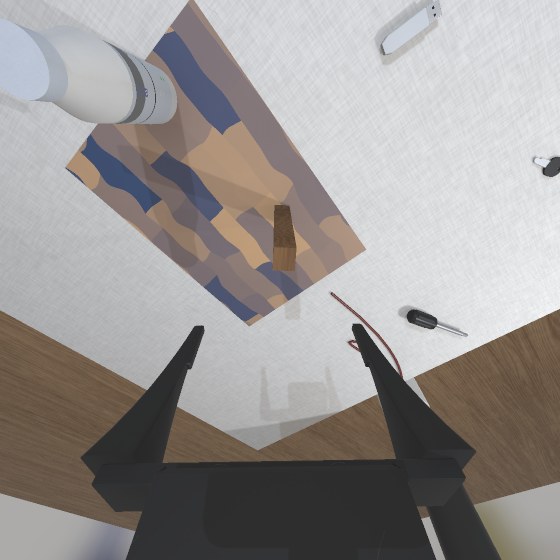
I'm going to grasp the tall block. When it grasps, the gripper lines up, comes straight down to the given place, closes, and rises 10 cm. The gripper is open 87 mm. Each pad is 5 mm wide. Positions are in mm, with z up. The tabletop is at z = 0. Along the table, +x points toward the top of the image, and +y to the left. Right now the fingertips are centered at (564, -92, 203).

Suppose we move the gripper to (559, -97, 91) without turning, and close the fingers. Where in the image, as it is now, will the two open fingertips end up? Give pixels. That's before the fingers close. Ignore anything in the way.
(237, 253) and (326, 252)

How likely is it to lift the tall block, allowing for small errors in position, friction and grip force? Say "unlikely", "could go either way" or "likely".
could go either way

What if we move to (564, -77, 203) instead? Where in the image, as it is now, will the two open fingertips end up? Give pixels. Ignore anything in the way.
(179, 327) and (327, 326)

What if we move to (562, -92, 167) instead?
(217, 295) and (338, 293)

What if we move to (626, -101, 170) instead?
(216, 206) and (368, 205)

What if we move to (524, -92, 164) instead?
(223, 331) and (332, 330)

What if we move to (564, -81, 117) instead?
(215, 260) and (314, 259)

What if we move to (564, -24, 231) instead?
(52, 367) and (229, 364)

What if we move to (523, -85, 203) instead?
(202, 373) and (332, 371)

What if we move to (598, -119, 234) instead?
(238, 313) and (446, 310)
